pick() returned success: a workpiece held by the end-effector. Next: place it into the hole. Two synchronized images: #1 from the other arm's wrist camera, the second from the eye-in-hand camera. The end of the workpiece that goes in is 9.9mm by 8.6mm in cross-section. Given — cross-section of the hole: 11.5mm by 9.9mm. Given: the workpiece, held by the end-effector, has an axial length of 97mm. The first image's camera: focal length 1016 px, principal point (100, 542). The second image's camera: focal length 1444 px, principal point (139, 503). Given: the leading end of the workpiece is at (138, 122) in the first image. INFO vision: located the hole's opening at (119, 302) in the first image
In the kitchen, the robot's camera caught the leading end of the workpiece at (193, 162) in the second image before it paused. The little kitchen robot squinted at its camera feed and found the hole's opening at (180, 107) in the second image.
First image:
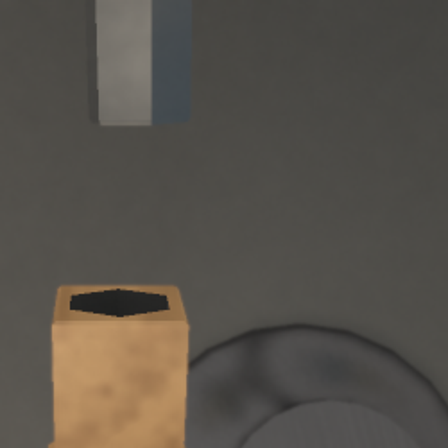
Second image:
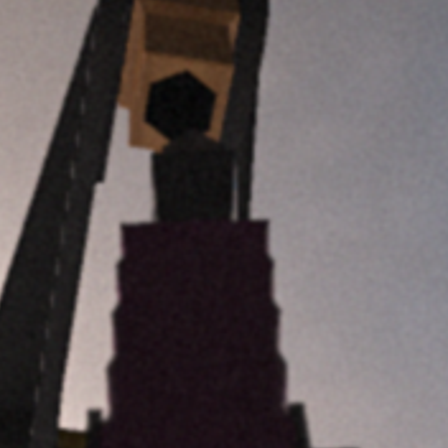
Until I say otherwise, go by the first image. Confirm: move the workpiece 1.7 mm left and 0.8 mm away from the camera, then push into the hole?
No. Swing the workpiece's rear end 2° towards the camera, pivoting on its tip. Roll it 11° clockwise, as seen from its rear end. Then make that move, and push it straight in.
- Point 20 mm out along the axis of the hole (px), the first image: (121, 86)
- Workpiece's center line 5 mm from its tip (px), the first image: (138, 63)
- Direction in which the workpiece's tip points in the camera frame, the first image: [0.03, 0.90, 0.43]
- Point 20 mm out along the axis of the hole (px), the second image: (183, 163)
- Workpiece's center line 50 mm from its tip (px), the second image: (196, 332)
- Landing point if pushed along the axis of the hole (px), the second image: (190, 114)
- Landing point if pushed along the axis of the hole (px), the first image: (136, 304)
